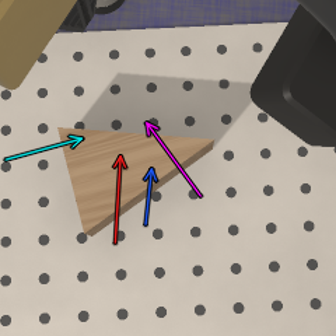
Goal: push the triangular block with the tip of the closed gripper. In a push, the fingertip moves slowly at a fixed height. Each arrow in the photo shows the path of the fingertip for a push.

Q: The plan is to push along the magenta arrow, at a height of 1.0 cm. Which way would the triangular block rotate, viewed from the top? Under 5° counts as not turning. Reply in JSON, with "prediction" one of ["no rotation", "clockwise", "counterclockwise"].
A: {"prediction": "counterclockwise"}
